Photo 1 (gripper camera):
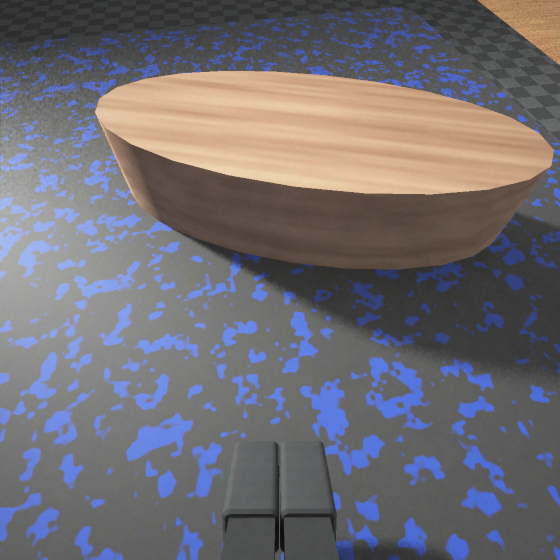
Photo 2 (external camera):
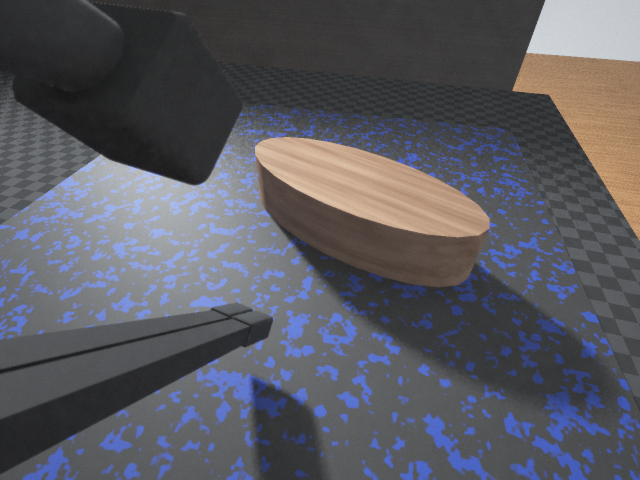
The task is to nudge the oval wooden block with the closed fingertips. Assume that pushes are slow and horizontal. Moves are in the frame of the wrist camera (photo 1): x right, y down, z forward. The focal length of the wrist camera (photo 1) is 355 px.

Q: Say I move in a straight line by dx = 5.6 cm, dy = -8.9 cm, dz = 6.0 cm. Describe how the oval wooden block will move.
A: It slides, and turns counterclockwise by about 40° (seen from above).
